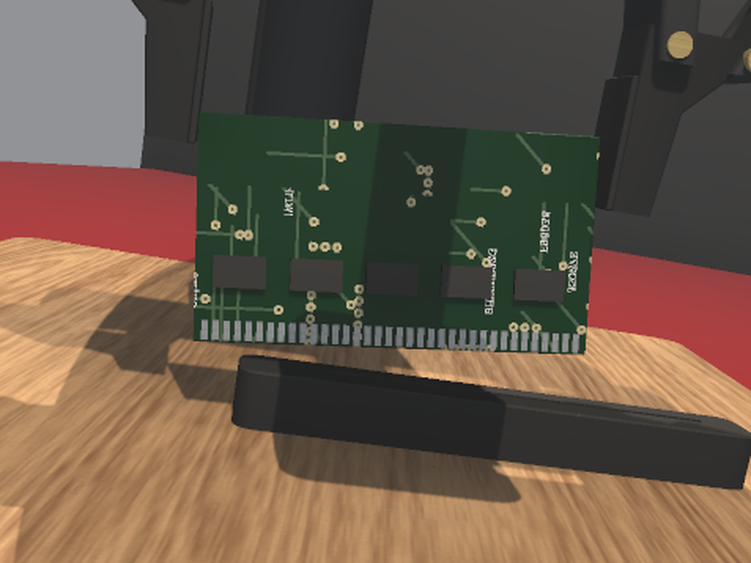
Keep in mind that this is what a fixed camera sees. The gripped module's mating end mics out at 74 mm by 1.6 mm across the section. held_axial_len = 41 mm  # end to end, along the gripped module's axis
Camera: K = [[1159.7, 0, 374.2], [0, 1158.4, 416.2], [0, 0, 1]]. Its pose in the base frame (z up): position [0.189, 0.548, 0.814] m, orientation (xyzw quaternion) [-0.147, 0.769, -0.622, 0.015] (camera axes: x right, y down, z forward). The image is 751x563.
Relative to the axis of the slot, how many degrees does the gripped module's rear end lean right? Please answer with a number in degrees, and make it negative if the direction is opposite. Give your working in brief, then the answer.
Lower end at x=393, y=348
30 mm back along its center line: x=400, y=185
If it were straight, that would be at x=419, y=187
The difference has a component of 20.1 px left
At about 5.46 px/mm, that's 20.1 / 5.46 = 3.7 mm
Its rear end leans asin(3.7 / 30) = 7° that way, so its lower end points right
Answer: -7
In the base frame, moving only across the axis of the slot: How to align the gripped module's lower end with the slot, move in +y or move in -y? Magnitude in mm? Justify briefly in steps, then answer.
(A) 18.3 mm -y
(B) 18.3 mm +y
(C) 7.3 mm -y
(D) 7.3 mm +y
Move right ≈ 24.7 mm, along [-0.99, -0.15, 0.00]
Move away from the camera ≈ 3.6 mm, along [0.15, -0.99, 0.00]
y: 24.7 × -0.15 + 3.6 × -0.99 = -7.3 mm
Answer: C
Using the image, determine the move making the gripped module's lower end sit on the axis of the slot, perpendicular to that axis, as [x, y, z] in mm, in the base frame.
[-23.9, -7.2, 0.0]
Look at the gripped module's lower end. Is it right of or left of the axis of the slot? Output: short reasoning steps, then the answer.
Lower end at x=393, y=348, slot at x=517, y=396
Gap along the axis ≈ 5.7 mm
Pushed straight in, it lands at x=388, y=377
Its miss has a component of 130.8 px left
Scale that way ≈ 5.29 px/mm
Offset = 130.8 / 5.29 = 24.7 mm
Answer: Left
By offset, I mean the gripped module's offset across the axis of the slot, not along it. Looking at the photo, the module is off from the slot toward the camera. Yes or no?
Yes
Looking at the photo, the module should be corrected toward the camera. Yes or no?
No
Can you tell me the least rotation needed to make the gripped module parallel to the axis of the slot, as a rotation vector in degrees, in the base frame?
[-4, -8, 0]
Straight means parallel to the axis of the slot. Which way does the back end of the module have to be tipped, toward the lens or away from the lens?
Toward the lens
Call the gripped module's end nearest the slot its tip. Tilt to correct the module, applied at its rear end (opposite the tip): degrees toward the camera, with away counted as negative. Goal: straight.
5°
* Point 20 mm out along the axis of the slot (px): x=537, y=293
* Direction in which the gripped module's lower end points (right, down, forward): [-0.05, 0.99, 0.13]
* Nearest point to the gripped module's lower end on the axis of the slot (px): x=523, y=367
